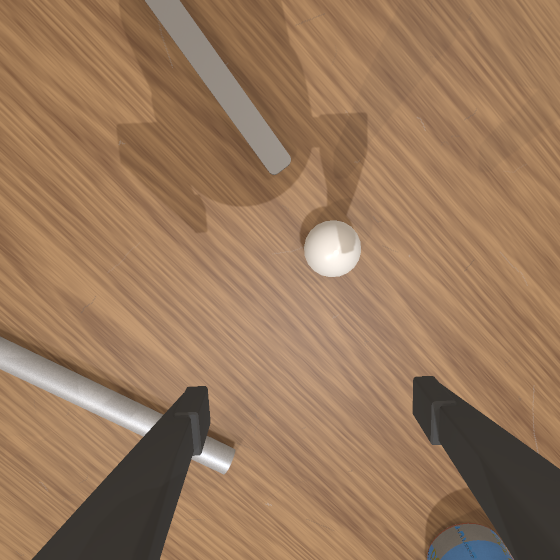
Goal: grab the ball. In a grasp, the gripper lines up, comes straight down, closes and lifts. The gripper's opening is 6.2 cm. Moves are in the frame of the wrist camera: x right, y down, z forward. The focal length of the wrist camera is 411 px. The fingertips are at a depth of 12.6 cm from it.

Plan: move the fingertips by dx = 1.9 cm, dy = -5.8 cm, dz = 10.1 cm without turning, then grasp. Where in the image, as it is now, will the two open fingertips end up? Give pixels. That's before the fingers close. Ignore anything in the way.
[274, 243] and [387, 238]

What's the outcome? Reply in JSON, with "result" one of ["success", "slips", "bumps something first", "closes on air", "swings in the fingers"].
{"result": "success"}

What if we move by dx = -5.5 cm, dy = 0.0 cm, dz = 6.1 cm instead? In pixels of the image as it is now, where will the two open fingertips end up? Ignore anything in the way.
[112, 364] and [248, 357]

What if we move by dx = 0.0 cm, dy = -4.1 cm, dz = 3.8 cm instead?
[225, 271] and [381, 264]

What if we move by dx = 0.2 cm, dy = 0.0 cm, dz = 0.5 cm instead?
[217, 400] and [412, 391]
